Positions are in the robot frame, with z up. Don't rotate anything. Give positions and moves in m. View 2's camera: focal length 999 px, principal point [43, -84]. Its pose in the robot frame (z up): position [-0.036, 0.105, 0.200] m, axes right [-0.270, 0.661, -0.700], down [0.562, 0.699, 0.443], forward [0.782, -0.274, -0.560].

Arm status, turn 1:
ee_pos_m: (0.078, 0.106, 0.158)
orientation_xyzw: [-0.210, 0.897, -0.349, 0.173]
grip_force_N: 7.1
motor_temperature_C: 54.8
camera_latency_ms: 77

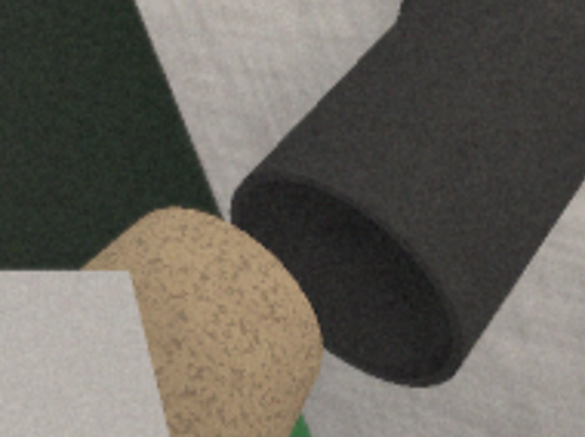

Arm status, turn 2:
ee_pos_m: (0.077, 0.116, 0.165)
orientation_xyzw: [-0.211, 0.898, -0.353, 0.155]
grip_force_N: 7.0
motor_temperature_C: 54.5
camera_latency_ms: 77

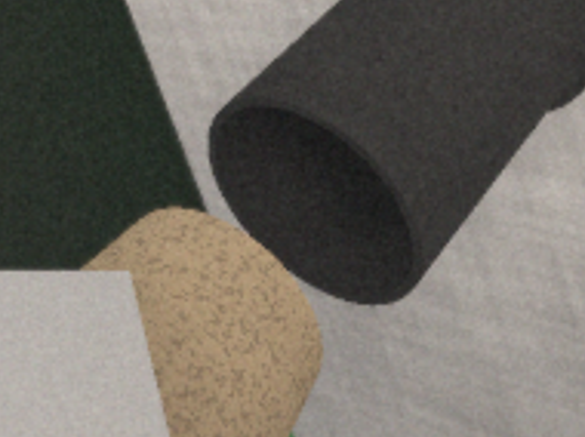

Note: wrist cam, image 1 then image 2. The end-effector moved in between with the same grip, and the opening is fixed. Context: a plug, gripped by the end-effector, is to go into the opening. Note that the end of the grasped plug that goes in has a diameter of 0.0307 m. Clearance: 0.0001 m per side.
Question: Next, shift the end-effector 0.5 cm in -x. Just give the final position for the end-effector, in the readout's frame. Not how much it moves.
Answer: (0.072, 0.116, 0.165)
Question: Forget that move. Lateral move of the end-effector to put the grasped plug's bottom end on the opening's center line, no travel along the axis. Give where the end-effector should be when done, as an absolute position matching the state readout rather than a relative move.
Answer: (0.081, 0.116, 0.165)
